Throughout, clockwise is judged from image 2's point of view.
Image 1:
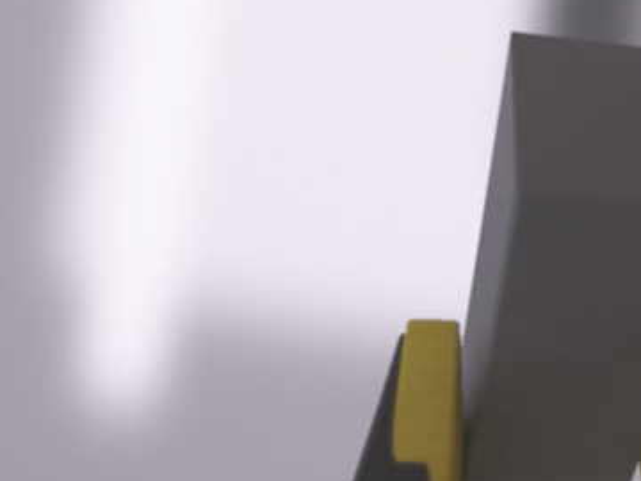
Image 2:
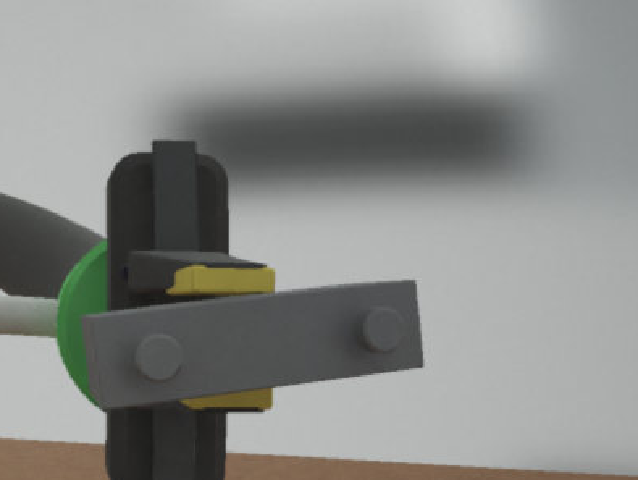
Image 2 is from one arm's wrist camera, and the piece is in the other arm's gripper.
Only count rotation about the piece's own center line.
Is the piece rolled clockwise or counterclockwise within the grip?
Counterclockwise

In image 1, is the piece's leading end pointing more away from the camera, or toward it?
Away
